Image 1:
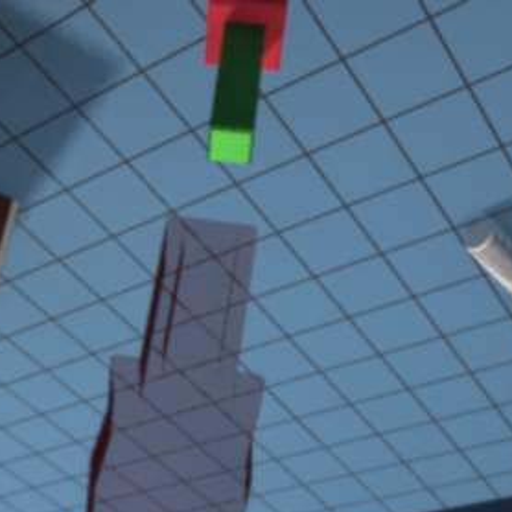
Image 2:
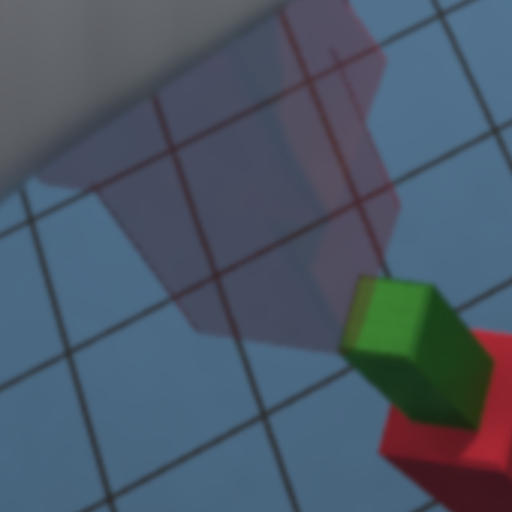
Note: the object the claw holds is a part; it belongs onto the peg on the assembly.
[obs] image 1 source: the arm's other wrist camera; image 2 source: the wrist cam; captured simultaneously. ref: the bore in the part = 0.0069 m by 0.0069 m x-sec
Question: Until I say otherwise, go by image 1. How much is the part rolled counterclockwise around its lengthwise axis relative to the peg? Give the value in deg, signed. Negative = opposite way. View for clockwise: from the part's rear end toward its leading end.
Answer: 0
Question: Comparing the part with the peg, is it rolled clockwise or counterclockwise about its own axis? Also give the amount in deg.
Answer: 0°
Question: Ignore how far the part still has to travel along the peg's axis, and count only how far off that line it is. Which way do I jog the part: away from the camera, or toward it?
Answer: away
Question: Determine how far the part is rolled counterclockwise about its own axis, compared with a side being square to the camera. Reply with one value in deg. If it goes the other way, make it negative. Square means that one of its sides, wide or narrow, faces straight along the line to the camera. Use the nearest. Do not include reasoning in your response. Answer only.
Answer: 3
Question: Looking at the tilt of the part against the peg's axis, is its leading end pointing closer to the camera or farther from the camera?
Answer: closer
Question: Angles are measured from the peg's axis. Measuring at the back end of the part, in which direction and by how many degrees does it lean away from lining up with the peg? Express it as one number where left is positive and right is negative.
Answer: +2°
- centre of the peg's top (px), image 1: x=230, y=147
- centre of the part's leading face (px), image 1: x=210, y=245
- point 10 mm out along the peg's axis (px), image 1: x=223, y=197
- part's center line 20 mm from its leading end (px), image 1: x=187, y=381
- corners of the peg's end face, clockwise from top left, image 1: x=211, y=130, x=251, y=134, x=247, y=163, x=209, y=159
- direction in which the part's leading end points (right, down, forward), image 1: [0.17, -0.89, 0.42]
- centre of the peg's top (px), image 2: x=383, y=316
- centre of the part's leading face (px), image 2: x=300, y=266
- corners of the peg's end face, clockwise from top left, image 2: x=361, y=278, x=425, y=286, x=407, y=355, x=341, y=346
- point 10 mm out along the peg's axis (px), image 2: x=347, y=277
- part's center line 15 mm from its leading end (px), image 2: x=241, y=162
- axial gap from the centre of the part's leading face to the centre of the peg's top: 21.4 mm
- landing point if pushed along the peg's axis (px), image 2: x=384, y=351
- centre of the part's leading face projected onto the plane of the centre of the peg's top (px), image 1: x=225, y=132
